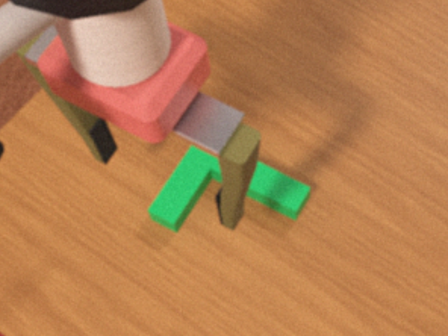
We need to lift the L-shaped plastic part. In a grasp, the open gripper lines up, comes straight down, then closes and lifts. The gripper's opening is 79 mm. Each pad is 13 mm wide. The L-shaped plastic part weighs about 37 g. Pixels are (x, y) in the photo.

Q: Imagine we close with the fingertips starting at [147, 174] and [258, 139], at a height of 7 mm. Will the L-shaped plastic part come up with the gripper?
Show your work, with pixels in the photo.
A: Way in: clear.
The fingers overlap it by 9 mm from their tips.
They meet a corner or a slope.
That's too steep for friction to hold.
Answer: No
